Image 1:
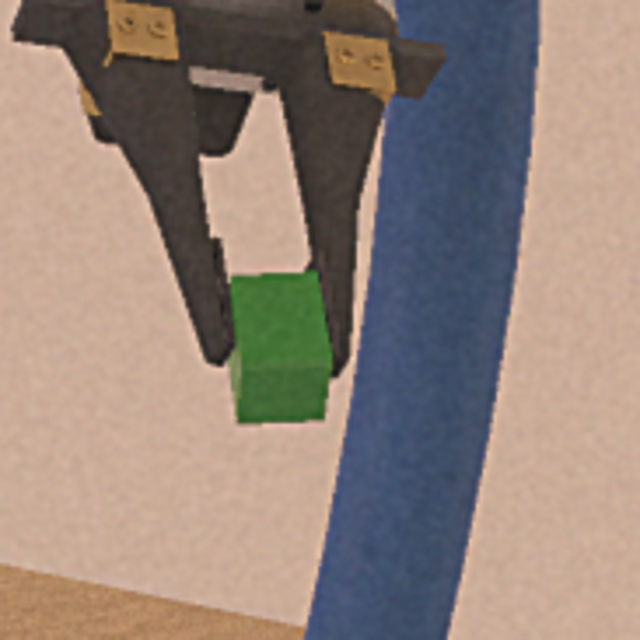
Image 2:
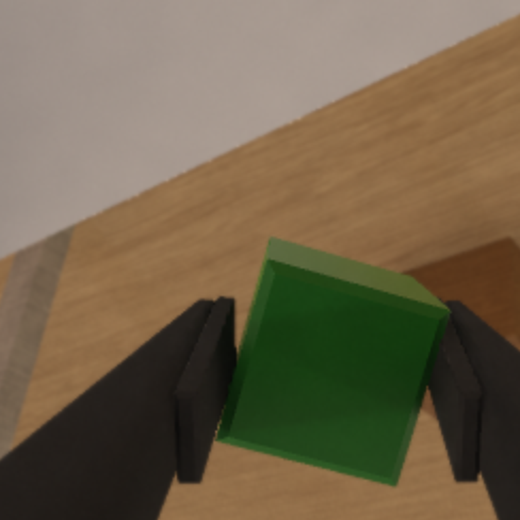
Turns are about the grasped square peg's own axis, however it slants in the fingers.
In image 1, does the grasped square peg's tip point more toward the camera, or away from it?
toward

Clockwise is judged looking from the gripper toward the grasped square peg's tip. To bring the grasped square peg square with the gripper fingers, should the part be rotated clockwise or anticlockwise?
anticlockwise

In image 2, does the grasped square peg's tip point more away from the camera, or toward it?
away

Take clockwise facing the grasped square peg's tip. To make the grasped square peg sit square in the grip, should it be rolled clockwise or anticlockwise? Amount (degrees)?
clockwise, 15.9 degrees

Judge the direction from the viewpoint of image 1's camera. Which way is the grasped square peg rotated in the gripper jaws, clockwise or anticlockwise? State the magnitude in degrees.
anticlockwise, 15.9 degrees
